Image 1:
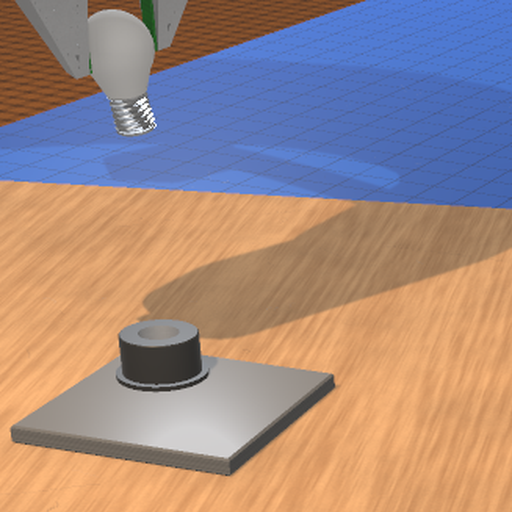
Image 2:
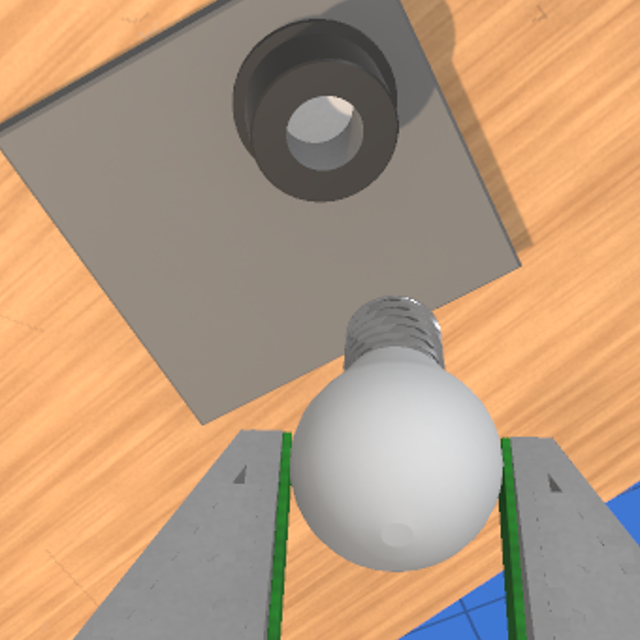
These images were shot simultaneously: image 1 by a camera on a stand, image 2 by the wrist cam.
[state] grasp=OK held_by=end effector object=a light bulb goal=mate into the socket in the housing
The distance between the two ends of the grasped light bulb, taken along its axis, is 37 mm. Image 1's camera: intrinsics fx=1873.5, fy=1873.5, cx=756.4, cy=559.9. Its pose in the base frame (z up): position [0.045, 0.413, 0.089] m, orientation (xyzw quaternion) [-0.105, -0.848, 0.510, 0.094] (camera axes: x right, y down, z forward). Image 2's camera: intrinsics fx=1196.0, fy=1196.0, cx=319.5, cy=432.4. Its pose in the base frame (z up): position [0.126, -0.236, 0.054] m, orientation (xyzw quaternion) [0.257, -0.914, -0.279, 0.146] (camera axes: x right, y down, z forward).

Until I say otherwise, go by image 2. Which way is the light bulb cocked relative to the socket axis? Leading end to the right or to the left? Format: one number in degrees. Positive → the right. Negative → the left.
9
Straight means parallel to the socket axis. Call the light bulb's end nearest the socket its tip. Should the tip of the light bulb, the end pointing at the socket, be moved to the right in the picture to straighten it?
No
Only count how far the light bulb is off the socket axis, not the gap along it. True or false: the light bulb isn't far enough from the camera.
True
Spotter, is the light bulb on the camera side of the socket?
Yes
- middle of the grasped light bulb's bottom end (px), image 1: (136, 129)
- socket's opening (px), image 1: (158, 332)
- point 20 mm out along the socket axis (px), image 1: (152, 273)
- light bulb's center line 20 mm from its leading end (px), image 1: (120, 66)
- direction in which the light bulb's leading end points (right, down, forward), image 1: [0.05, 0.82, 0.57]
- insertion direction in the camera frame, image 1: [-0.05, 0.89, 0.46]
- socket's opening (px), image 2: (325, 133)
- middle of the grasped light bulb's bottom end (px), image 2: (393, 335)
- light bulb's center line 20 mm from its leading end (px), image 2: (395, 432)
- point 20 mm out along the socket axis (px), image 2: (341, 184)
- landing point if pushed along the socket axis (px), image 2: (324, 129)
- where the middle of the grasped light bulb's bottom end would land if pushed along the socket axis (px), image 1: (156, 332)
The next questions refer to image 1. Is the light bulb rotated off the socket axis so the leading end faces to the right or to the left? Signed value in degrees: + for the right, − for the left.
8
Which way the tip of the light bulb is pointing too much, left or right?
It points too much to the right.
